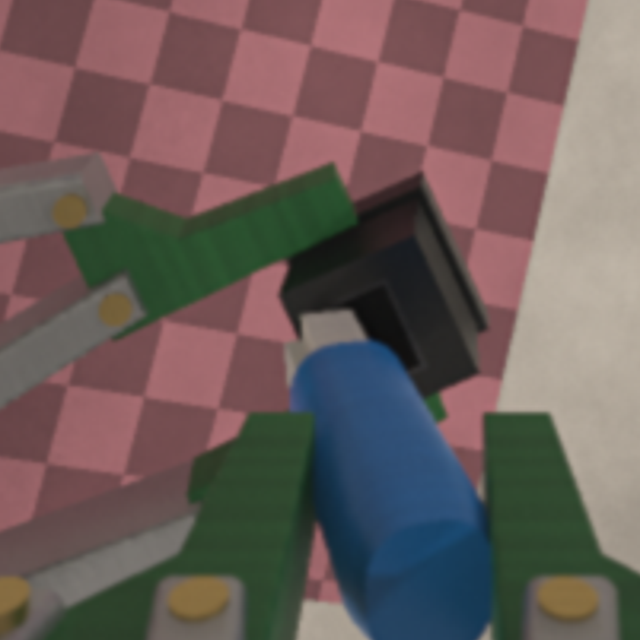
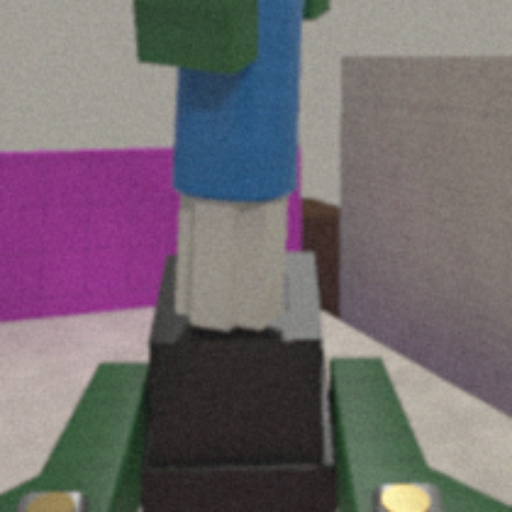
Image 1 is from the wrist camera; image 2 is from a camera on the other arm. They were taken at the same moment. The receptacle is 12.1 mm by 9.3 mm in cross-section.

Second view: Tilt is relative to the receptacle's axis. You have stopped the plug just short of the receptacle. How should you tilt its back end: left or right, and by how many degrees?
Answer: Left, 4°
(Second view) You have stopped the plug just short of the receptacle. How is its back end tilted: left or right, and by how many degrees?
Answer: Right, 4°
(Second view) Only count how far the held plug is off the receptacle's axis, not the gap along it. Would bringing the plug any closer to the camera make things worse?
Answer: Yes
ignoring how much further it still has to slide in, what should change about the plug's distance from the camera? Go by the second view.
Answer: make it farther
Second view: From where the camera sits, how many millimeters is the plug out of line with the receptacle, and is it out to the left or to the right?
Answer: 1.2 mm, to the left
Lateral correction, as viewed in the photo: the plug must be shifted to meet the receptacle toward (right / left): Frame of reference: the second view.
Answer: Right
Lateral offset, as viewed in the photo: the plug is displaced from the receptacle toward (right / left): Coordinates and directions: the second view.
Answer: Left
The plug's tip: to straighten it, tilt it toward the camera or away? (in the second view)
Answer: Away, by 15°.
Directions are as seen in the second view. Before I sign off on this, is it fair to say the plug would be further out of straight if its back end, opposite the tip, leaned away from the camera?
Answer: Yes
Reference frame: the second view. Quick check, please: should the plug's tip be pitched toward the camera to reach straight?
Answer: No
